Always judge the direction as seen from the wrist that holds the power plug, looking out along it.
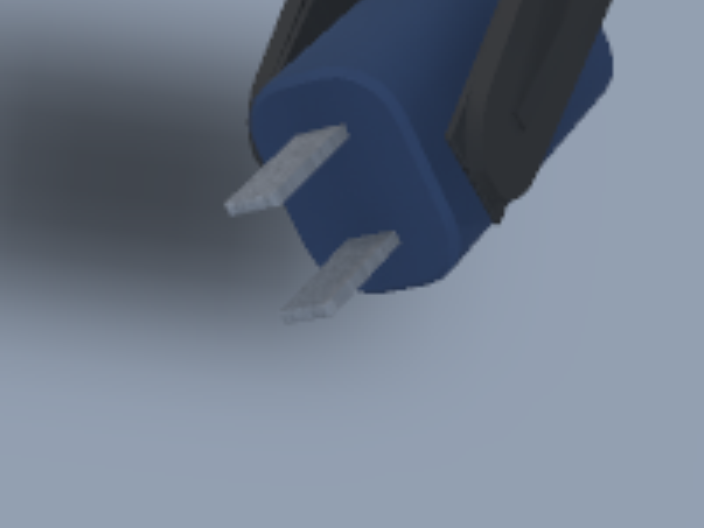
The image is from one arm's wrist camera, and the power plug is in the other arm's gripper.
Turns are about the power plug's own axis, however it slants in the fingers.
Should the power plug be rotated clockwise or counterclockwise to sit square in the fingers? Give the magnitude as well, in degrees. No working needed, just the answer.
15 deg counterclockwise

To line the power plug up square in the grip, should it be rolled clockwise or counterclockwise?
Counterclockwise
